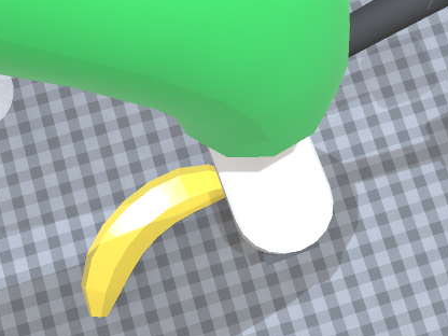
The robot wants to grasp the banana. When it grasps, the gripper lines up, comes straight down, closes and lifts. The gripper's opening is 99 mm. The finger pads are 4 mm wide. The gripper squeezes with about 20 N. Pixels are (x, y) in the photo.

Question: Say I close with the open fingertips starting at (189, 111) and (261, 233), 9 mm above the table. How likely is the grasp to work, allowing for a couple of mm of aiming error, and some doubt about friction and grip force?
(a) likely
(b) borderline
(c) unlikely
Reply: b
